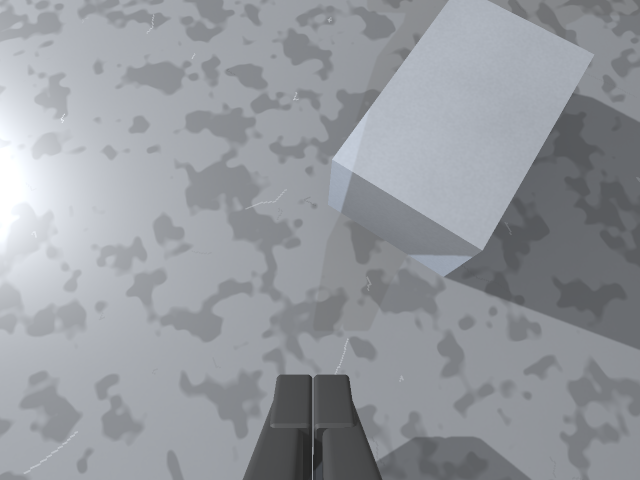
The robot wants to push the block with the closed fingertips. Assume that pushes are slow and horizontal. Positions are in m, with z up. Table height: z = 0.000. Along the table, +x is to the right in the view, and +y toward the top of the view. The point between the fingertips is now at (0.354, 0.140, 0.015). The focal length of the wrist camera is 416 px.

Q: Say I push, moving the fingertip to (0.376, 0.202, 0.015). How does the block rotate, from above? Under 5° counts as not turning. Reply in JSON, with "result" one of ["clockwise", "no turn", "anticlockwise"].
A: {"result": "clockwise"}

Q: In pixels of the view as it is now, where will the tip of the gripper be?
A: (402, 138)

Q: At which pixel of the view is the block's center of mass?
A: (451, 135)

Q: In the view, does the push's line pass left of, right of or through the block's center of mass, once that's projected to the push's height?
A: Left of it

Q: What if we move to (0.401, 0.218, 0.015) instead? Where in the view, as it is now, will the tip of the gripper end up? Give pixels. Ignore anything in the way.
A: (494, 84)

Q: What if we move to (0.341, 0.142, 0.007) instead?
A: (256, 389)

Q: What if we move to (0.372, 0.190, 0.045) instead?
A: (417, 112)
